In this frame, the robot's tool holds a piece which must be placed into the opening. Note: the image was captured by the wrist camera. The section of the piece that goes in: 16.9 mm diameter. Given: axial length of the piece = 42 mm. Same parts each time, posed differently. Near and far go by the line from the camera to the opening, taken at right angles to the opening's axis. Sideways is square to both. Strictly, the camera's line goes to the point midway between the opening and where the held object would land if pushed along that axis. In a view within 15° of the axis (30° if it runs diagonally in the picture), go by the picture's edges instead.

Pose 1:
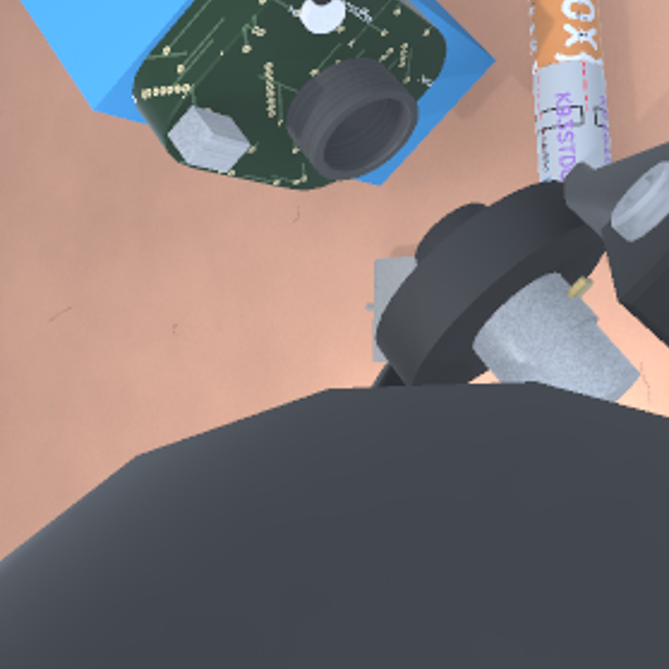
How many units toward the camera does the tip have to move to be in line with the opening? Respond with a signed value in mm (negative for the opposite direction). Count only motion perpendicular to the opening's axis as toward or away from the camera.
0.0
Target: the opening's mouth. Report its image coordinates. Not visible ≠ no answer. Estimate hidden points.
(369, 137)

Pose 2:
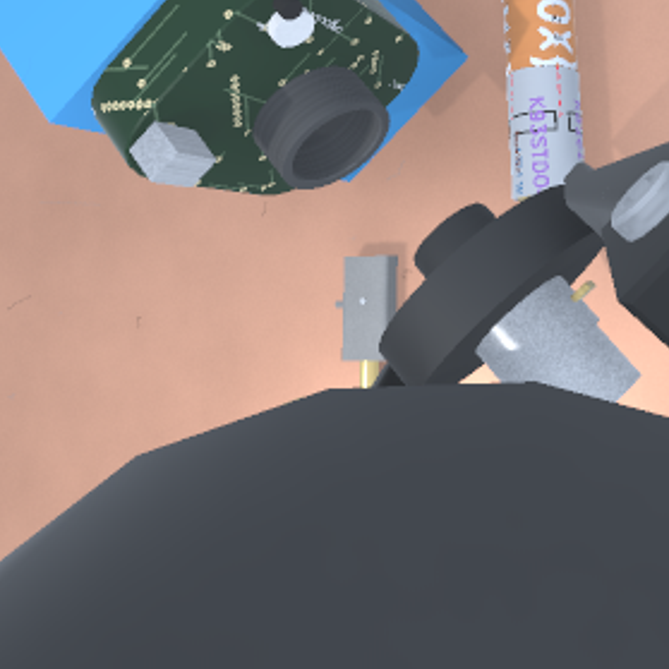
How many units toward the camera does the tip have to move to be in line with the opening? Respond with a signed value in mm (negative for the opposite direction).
-2.1
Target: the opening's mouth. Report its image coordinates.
(338, 147)

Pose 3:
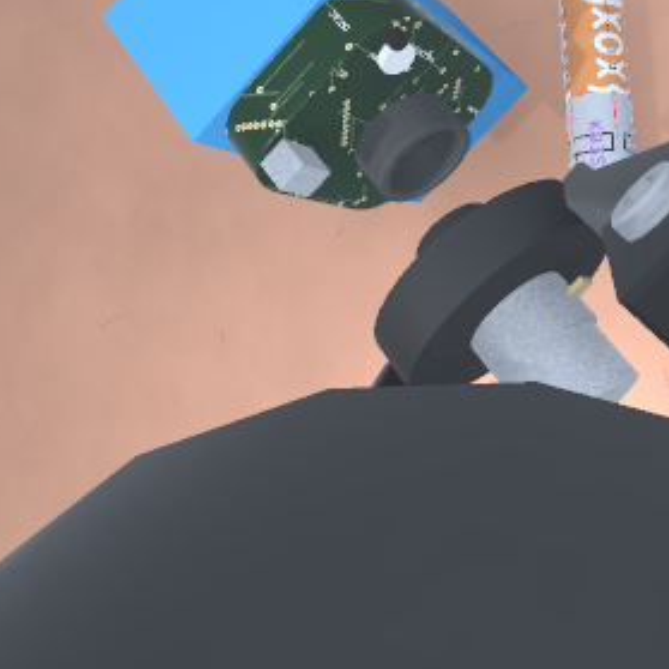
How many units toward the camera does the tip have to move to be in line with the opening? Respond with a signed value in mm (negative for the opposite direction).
-16.9
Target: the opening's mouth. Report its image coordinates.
(427, 163)

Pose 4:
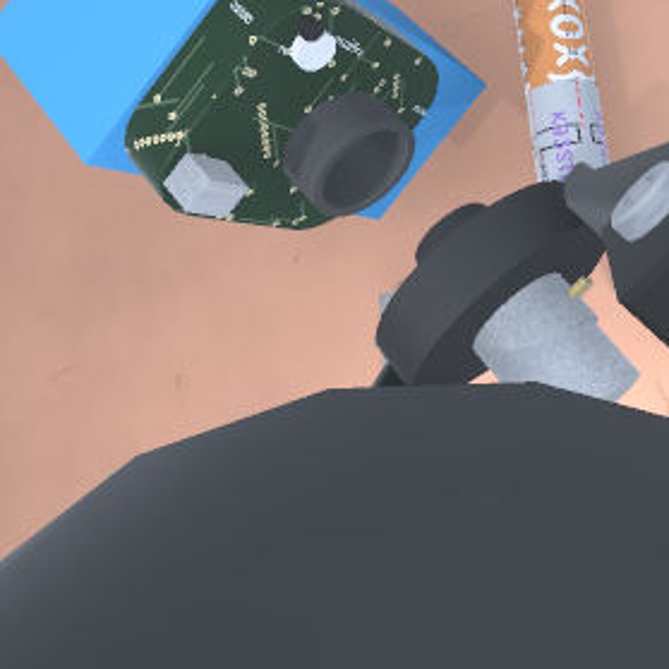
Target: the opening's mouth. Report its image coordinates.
(367, 170)

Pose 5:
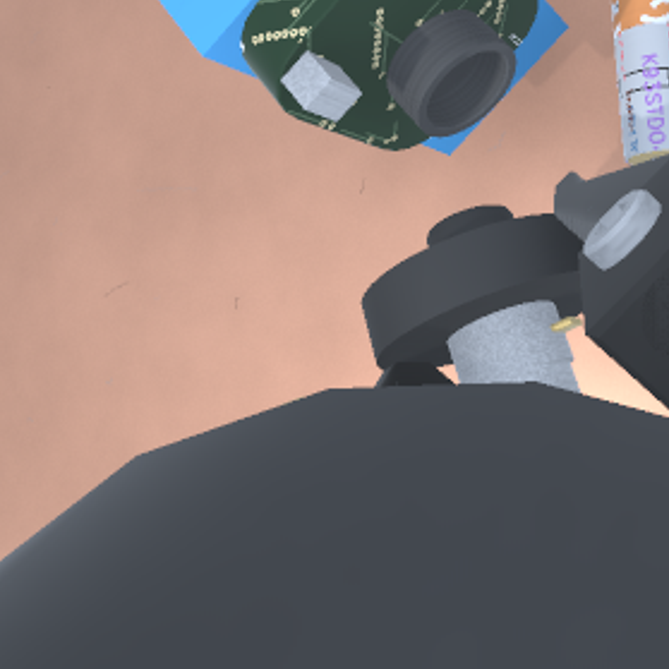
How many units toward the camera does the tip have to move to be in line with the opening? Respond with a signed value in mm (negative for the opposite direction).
3.3
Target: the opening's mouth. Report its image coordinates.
(469, 91)
